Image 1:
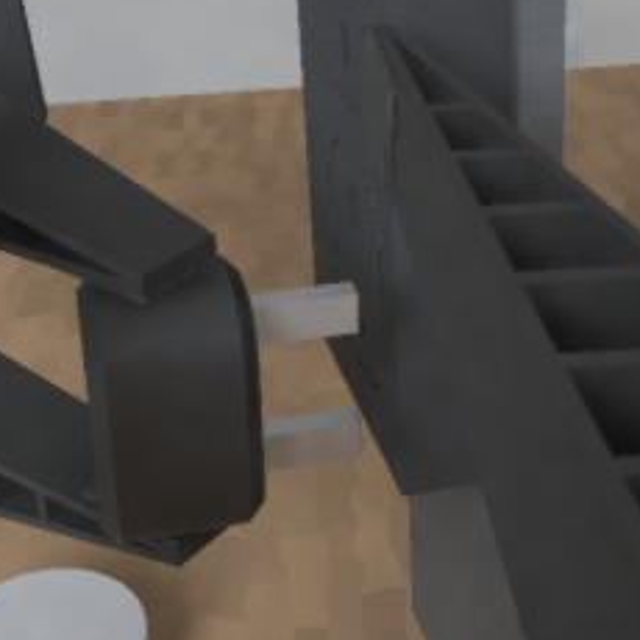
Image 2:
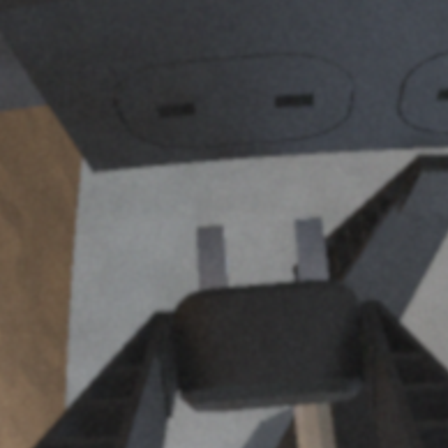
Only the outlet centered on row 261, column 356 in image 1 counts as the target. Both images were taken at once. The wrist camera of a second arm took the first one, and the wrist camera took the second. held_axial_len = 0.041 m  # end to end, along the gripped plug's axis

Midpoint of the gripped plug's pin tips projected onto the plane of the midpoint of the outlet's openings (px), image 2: (257, 182)
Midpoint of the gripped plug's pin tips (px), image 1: (358, 370)
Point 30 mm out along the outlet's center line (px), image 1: (193, 285)
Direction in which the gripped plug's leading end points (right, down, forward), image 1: [0.98, -0.11, 0.15]

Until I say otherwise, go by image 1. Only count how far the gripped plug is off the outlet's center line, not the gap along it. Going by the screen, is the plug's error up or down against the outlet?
The error is down on the screen.

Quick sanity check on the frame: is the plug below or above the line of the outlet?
Below

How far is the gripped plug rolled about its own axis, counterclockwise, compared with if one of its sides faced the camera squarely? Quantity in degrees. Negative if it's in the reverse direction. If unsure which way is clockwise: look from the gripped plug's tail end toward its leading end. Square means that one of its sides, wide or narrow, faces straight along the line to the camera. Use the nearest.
-33

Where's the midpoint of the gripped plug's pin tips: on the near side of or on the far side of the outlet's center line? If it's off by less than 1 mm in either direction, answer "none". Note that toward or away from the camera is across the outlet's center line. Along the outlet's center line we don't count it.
Near side

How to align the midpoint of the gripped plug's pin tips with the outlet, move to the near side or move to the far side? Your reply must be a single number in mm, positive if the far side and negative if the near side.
34.6
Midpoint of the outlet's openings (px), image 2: (234, 105)
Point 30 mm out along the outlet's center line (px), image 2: (240, 259)
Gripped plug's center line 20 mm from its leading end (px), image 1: (228, 389)

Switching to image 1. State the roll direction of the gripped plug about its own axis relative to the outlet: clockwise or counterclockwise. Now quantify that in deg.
Clockwise, 2°
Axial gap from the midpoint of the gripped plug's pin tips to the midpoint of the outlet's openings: 10.0 mm
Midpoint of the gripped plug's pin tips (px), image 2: (259, 223)
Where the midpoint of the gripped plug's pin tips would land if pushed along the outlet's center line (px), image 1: (422, 360)

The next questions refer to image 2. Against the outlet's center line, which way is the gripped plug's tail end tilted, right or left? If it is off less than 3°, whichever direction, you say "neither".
neither

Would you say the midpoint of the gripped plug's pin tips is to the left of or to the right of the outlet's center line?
Right

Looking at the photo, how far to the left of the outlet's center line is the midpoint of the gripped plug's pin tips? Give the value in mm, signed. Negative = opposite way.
-4.0
